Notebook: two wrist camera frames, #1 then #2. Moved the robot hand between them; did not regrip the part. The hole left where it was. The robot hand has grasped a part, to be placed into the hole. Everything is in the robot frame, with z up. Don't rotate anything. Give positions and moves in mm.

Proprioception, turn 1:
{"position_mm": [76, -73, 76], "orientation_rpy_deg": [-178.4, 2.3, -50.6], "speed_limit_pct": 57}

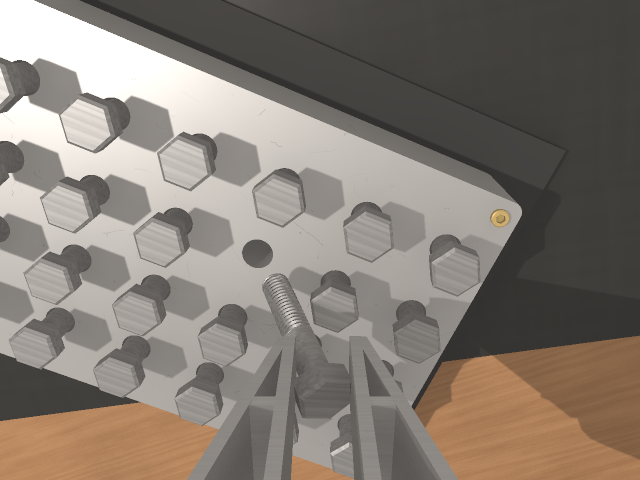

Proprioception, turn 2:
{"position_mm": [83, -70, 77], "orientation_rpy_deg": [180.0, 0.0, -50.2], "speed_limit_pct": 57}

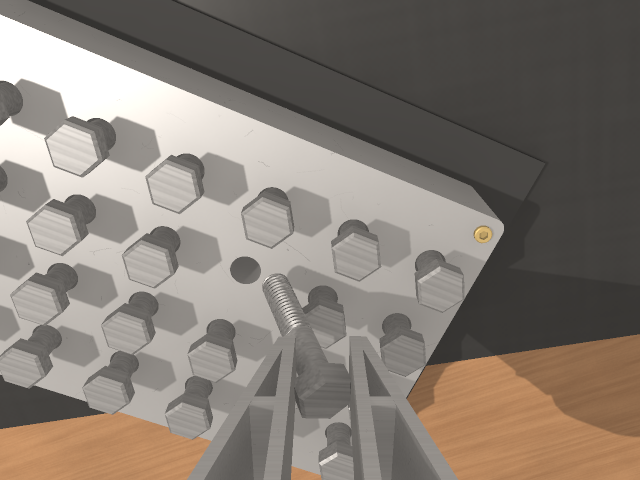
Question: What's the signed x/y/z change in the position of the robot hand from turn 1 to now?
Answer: [7, 3, 1]

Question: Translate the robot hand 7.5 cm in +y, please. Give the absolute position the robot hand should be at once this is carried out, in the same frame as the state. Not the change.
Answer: [83, 5, 77]
